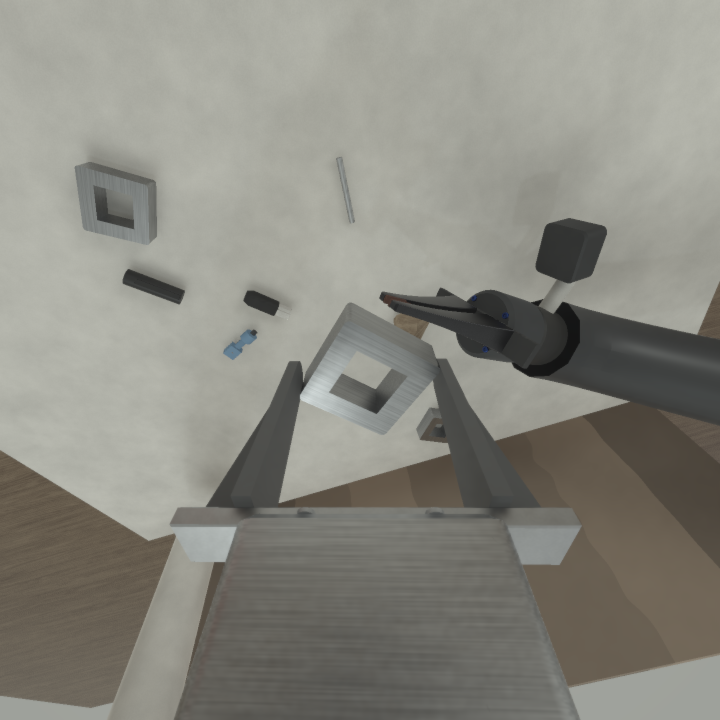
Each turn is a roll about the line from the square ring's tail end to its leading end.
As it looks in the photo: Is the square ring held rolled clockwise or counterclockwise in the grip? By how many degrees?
clockwise, 32°

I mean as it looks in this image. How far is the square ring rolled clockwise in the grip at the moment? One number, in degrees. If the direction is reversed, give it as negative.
32

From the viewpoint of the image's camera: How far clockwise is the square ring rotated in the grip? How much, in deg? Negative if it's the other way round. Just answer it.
32
